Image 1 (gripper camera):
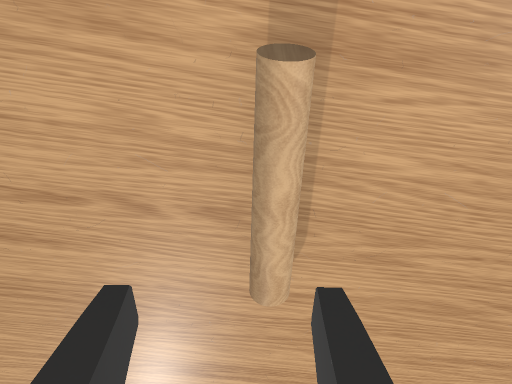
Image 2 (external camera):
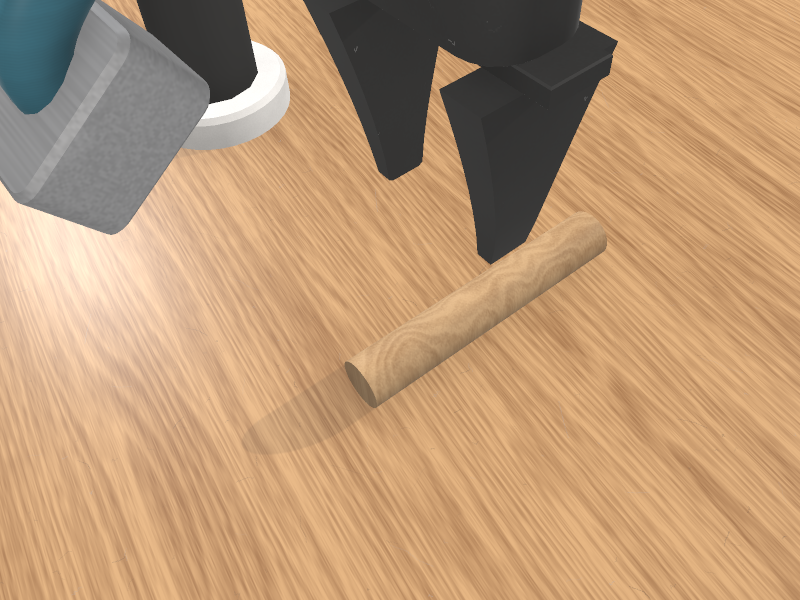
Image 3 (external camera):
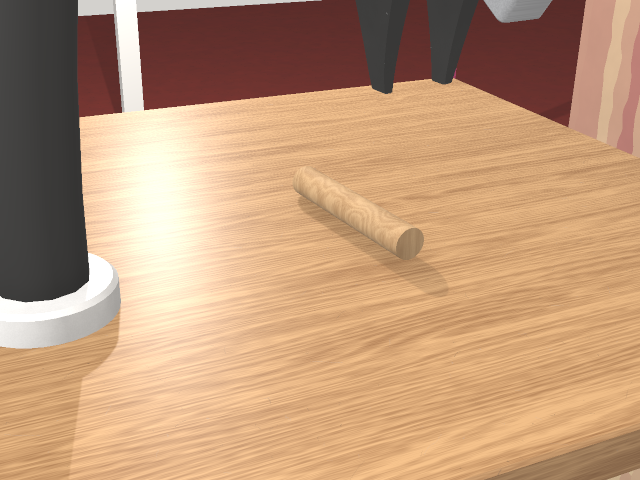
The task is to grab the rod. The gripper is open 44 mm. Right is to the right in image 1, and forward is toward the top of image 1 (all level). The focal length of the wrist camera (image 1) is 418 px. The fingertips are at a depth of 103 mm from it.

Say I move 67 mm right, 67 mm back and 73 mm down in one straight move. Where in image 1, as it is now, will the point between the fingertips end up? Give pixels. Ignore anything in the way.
(378, 274)

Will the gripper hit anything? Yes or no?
No

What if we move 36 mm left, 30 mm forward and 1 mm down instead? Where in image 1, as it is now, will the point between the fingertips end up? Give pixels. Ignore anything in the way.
(44, 204)

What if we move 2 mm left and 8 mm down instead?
(217, 278)

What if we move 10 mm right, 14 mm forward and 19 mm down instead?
(263, 211)
